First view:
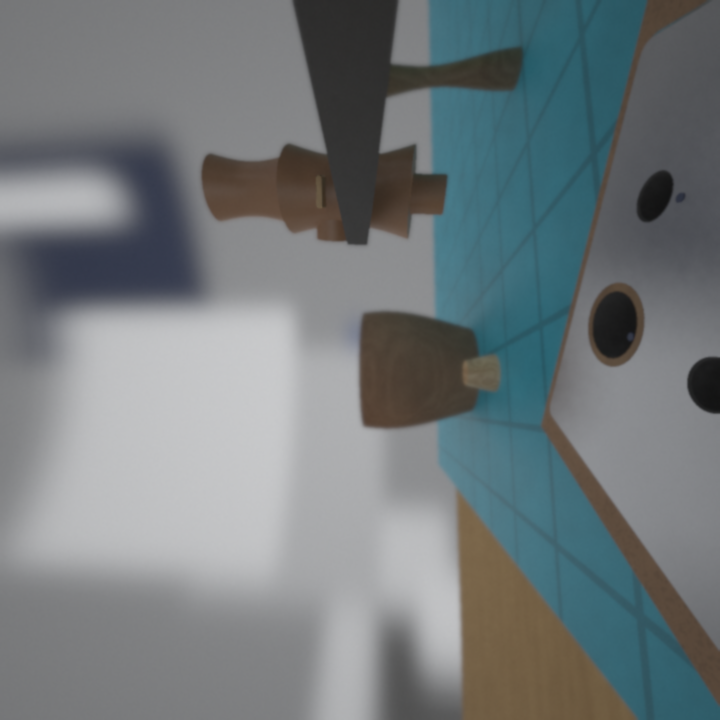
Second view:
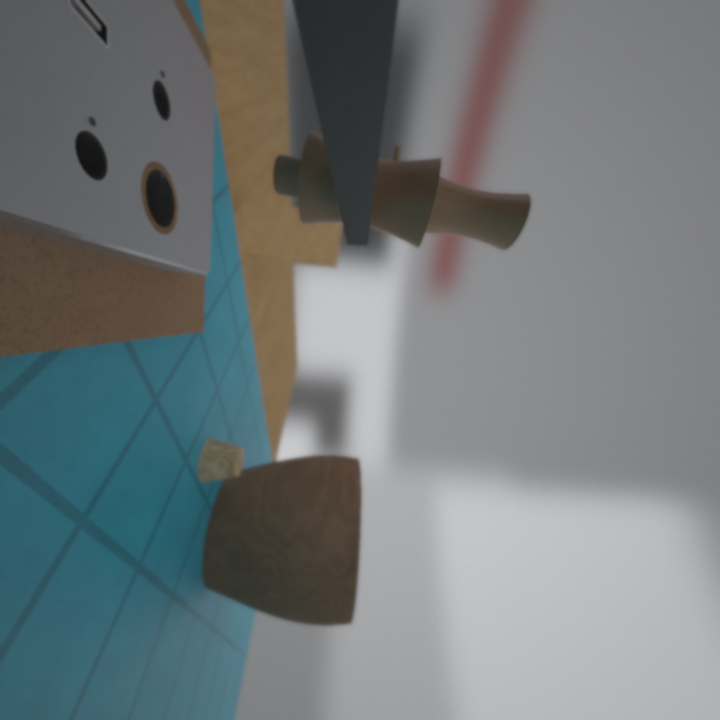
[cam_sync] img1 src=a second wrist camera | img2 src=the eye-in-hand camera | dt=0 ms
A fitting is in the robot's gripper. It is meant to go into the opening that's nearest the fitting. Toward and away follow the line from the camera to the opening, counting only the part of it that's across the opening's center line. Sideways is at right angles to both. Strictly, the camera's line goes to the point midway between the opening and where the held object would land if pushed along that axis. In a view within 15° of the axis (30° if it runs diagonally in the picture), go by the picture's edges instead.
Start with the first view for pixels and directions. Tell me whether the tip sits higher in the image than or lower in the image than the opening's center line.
higher
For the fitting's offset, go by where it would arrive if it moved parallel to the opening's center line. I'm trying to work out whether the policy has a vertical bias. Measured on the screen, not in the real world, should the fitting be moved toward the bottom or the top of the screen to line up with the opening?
Bottom
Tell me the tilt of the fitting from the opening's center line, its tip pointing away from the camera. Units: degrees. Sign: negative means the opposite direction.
-6.3
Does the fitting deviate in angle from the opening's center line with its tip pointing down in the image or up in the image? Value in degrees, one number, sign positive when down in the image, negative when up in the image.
4.3
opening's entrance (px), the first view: (653, 197)
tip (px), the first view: (445, 195)
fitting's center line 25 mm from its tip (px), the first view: (348, 192)
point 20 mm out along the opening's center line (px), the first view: (565, 201)
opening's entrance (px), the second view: (92, 156)
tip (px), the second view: (278, 174)
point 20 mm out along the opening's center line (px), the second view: (170, 165)
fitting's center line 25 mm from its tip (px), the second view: (371, 193)
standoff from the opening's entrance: 48.9 mm
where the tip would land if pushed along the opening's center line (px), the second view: (83, 152)
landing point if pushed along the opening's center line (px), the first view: (657, 183)
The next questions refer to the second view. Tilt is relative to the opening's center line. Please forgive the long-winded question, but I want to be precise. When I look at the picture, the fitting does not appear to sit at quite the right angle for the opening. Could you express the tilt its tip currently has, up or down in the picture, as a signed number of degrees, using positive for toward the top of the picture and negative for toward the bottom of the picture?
+4.5°
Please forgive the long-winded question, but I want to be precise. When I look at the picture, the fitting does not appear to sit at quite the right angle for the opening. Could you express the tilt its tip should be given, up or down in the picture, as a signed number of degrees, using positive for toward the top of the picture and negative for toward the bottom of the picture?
-4.5°
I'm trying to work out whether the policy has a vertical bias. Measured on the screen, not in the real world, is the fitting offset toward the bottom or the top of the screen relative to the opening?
Top
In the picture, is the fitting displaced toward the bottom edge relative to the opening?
No
